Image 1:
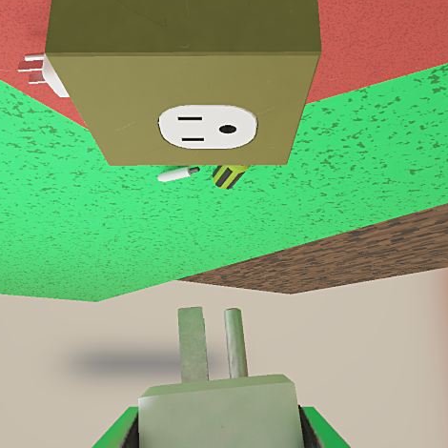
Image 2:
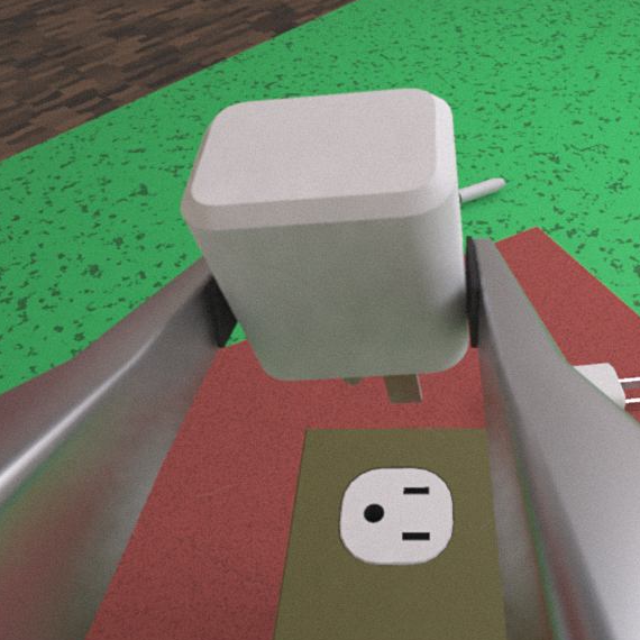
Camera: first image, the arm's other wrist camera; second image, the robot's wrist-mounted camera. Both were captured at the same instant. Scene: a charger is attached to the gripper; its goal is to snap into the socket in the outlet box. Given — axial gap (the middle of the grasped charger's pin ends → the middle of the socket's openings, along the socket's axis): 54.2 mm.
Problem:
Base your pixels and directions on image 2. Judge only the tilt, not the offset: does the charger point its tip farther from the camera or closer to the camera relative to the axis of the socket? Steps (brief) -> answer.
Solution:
If it were straight, the charger would be seen about 40° from end-on
It's seen about 34° from end-on
Its rear end leans 40 - 34 = 6° closer to the camera, so its tip points farther from the camera
Answer: Farther
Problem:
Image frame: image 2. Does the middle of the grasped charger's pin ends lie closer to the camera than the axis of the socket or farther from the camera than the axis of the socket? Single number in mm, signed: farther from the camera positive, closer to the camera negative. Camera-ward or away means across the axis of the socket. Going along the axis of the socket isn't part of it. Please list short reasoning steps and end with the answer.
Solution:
Image 2: tip at (382, 375), socket at (396, 513)
Image 1: tip at (210, 311), socket at (208, 129)
Let g be the gap along the axis, d the offset away from image 2's camera, and s the offset to the right in image 2
s ≈ -0.8 mm
In image 2 it looks 27.2 mm out along the axis: 0.48 g + 0.88 d = 27.2
In image 1 it looks 48.2 mm out along the axis: 0.88 g + 0.48 d + 0.07 s = 48.2
Solving: g = 54.1 mm, d = 1.4 mm
Answer: 1.4
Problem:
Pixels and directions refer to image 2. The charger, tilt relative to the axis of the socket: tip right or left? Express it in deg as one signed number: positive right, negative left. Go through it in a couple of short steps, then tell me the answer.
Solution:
Tip at (382, 375)
50 mm back along its center line: (333, 196)
If it were straight, that would be at (366, 170)
The difference has a component of 34.7 px left
At about 6.56 px/mm, that's 34.7 / 6.56 = 5.3 mm
Its rear end leans asin(5.3 / 50) = 6° that way, so its tip points right
Answer: 6
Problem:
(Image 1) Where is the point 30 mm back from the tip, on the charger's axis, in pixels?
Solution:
(220, 433)
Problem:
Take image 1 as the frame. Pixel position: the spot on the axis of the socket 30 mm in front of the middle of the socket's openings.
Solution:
(207, 224)
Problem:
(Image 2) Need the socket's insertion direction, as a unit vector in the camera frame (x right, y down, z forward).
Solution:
[0.00, 0.73, 0.68]
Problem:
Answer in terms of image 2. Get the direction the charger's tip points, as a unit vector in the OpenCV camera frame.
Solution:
[0.09, 0.64, 0.76]
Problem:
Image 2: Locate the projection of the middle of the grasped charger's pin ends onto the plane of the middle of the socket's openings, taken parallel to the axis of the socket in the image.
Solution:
(392, 507)
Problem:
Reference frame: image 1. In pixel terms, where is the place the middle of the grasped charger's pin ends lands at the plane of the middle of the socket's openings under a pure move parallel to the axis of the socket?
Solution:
(211, 131)
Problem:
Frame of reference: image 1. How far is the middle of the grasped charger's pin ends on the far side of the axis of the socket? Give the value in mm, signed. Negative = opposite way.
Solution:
1.4
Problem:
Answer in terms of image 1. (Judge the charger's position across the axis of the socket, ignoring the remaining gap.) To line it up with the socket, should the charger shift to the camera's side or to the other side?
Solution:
the camera's side
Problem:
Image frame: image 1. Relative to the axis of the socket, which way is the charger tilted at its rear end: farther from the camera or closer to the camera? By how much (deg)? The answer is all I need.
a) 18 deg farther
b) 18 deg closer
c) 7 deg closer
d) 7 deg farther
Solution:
c
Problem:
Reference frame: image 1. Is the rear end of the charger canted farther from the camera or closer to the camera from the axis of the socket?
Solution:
Closer
